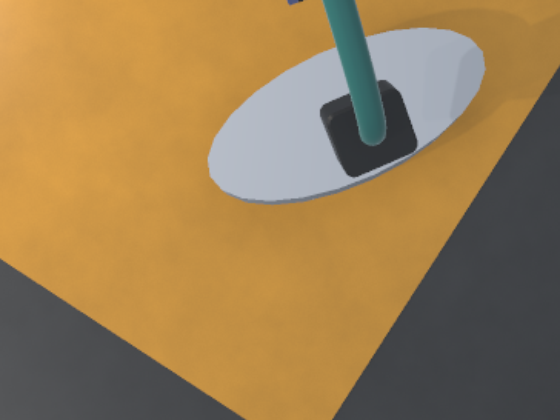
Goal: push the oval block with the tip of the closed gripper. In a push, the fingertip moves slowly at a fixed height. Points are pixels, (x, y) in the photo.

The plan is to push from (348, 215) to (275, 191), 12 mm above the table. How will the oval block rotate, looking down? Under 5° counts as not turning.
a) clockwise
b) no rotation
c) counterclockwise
a
